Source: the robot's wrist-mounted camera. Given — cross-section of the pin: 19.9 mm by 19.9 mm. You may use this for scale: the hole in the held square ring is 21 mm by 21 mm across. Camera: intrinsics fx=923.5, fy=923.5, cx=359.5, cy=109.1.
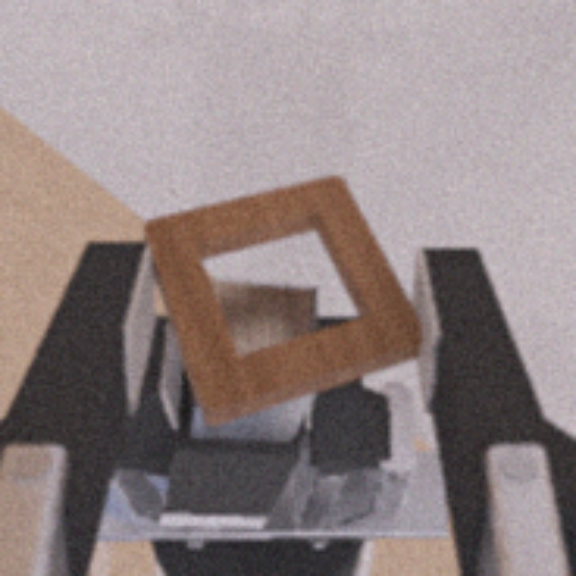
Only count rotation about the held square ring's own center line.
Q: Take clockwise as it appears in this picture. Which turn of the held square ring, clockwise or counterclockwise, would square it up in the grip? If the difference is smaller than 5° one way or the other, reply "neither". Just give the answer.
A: Clockwise
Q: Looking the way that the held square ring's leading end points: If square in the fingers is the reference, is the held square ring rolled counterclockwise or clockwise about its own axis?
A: Counterclockwise
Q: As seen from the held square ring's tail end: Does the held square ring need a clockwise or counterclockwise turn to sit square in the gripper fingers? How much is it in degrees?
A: 22° clockwise
